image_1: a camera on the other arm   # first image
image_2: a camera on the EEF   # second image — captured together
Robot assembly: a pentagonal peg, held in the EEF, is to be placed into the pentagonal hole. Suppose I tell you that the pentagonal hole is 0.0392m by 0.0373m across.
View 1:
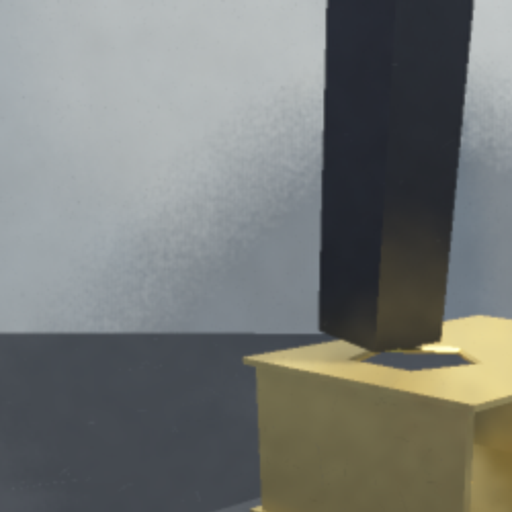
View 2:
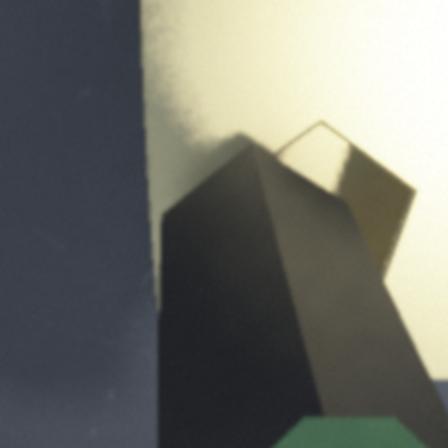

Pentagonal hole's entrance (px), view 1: (416, 357)
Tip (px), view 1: (381, 329)
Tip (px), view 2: (255, 235)
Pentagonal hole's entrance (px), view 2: (320, 219)
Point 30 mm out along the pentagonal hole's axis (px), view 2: (318, 269)
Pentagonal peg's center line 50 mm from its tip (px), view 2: (284, 368)
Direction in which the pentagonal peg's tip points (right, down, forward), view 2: [-0.19, -0.46, 0.87]
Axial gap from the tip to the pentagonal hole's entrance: 6.9 mm
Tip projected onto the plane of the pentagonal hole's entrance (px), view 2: (258, 224)
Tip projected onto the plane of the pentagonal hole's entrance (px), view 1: (381, 351)
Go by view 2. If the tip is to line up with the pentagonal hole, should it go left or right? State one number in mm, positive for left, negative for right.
-13.1
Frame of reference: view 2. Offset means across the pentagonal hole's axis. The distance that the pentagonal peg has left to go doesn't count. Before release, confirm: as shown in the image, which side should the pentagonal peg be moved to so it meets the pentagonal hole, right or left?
Right
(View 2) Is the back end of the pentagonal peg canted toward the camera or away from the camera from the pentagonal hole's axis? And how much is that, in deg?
Away, 5°
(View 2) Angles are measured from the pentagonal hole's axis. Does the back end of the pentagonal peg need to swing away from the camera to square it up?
No
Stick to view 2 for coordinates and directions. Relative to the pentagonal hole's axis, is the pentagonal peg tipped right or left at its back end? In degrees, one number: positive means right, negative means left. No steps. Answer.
11
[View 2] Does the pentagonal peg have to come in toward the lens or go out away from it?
in
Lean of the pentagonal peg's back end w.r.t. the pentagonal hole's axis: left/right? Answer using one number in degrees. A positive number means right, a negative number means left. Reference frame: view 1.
3
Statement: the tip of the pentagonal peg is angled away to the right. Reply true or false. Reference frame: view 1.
false
